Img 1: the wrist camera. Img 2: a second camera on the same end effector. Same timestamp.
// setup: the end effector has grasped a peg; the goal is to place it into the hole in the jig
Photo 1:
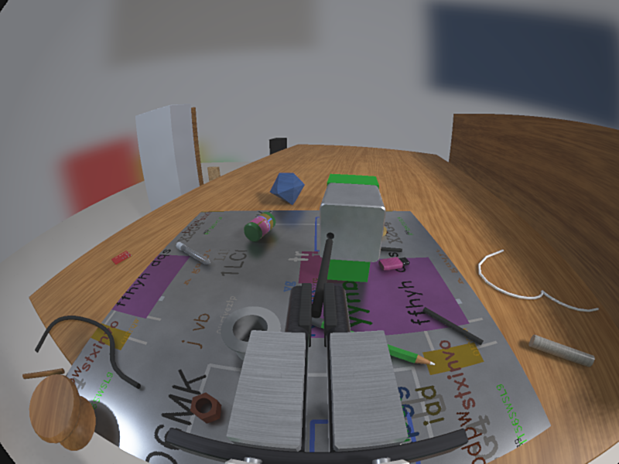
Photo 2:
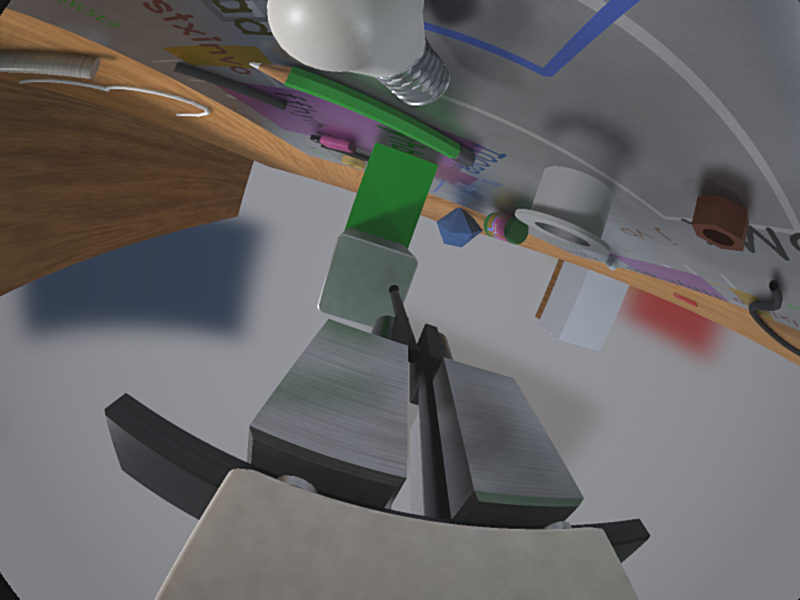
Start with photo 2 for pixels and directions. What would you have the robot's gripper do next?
It's lined up and straight, so push it straight in.
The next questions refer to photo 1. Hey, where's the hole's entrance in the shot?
(330, 236)
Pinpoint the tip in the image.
(329, 241)
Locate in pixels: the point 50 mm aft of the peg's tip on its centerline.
(320, 286)
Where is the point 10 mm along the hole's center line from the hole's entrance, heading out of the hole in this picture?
(329, 242)
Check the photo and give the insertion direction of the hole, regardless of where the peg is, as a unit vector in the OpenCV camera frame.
[0.14, -0.44, 0.89]
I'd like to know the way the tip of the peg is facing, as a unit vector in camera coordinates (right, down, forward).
[0.14, -0.44, 0.89]
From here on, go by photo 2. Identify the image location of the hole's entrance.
(394, 290)
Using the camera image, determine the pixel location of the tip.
(395, 295)
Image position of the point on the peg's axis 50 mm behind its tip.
(405, 331)
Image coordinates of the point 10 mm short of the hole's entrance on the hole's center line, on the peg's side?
(395, 294)
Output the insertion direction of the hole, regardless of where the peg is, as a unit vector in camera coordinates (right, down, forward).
[-0.13, -0.28, 0.95]
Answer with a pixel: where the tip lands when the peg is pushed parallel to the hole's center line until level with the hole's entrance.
(393, 290)
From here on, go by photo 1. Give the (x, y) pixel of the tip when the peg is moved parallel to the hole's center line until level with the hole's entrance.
(330, 235)
